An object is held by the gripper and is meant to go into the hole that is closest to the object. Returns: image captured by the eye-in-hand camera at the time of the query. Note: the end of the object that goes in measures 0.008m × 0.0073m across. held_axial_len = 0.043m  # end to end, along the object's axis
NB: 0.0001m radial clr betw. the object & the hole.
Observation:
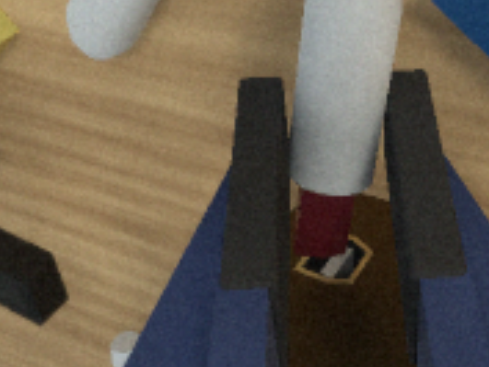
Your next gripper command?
Tilt the object's tail end 11.5° to the left and 12.4° nearer to the camera, pivoting on its tip. Turn it 31.5° clockwise, as seen from its tail end. Move the object 2 mm to the right and 3 mm further from the camera. Then guide it straight in.
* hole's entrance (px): [336, 257]
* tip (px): [319, 242]
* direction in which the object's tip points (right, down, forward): [-0.15, 0.87, 0.47]
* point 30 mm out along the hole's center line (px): [322, 102]
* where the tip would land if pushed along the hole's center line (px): [322, 273]
